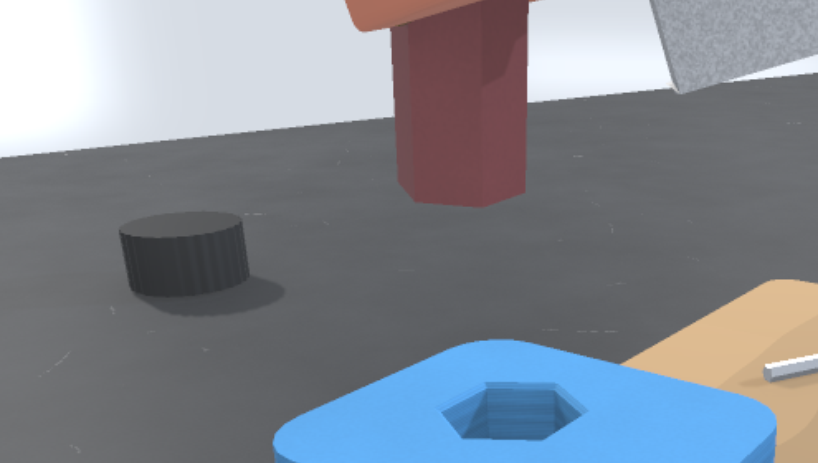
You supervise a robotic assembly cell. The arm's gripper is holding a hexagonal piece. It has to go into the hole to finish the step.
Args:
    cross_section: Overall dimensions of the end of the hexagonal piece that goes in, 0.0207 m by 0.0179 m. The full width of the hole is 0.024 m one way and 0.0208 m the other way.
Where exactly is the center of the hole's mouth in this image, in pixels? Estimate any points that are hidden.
[511, 409]
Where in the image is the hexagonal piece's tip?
[461, 187]
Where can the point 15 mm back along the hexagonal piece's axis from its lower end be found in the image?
[460, 92]
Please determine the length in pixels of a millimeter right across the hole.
6.0
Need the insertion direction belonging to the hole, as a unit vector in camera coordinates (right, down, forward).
[-0.01, 0.93, 0.36]
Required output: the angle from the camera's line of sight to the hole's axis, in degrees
65
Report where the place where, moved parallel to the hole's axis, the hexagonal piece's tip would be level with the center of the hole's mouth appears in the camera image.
[472, 392]
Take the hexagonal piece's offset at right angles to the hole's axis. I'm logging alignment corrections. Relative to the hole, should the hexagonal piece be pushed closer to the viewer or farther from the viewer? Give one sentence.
It should be pushed closer to the viewer.
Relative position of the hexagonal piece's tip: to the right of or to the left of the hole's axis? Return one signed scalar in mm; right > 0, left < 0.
-6
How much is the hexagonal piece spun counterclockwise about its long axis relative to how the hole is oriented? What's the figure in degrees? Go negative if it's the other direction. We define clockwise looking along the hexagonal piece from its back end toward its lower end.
-1
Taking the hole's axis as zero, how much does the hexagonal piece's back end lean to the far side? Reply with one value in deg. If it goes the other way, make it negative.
-7
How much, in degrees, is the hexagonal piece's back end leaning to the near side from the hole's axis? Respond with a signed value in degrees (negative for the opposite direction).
7
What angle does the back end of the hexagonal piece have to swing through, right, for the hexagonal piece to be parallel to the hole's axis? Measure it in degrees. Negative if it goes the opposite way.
-2
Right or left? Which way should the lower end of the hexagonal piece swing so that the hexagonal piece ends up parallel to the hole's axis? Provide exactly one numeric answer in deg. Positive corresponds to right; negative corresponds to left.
2
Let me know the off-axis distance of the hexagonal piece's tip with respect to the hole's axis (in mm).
10
